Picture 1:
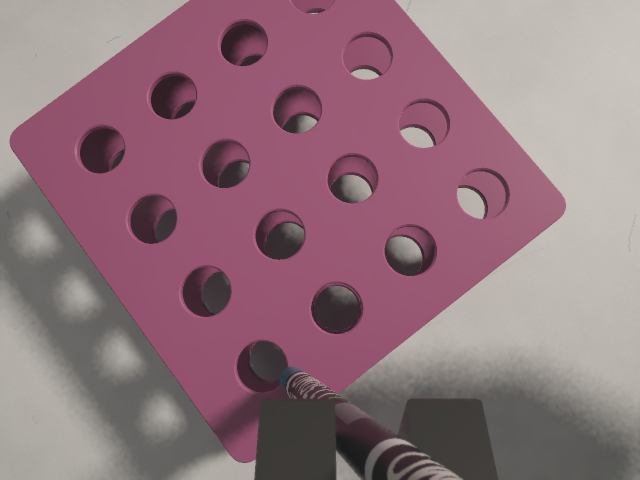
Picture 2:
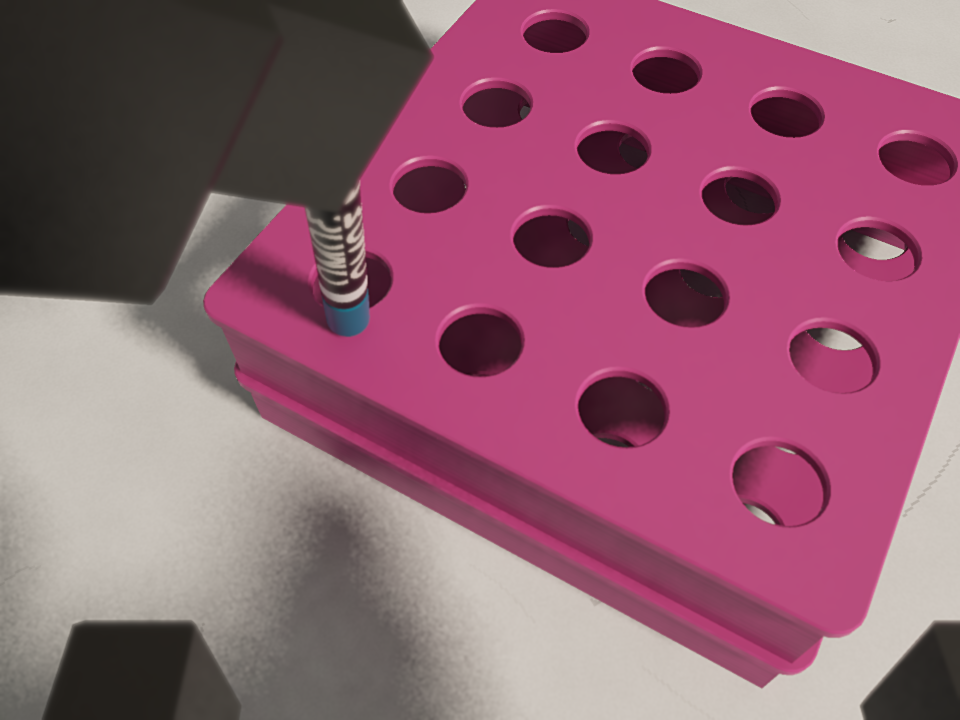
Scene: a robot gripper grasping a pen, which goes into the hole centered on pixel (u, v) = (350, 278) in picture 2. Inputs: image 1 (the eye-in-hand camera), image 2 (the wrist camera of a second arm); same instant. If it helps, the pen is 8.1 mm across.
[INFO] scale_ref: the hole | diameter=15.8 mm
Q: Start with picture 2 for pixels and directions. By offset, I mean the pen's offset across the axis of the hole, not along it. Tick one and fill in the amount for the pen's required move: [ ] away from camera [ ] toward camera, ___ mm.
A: Away from camera, 10 mm
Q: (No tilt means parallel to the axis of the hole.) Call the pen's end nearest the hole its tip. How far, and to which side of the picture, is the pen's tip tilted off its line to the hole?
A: 2° to the left
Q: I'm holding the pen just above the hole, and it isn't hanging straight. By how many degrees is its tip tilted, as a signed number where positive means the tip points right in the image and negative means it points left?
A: -2°
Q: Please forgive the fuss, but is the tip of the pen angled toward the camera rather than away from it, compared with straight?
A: No
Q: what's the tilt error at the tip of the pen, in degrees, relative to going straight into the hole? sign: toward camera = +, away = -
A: -13°
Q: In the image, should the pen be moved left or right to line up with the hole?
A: Right
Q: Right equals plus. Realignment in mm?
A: 2 mm
